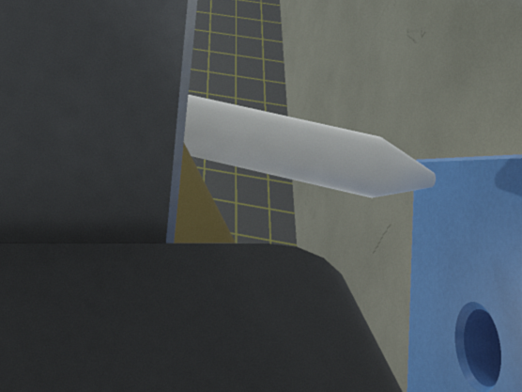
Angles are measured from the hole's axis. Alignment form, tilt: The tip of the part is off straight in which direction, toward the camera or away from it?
The tip is off straight by 2° away from the camera.
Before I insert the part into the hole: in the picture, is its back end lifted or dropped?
Lifted
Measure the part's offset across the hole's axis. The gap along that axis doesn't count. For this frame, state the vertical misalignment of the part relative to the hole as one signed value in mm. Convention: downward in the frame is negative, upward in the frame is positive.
+24.8 mm
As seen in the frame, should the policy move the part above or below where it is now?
Below
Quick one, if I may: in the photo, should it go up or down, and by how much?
Down, 24.8 mm
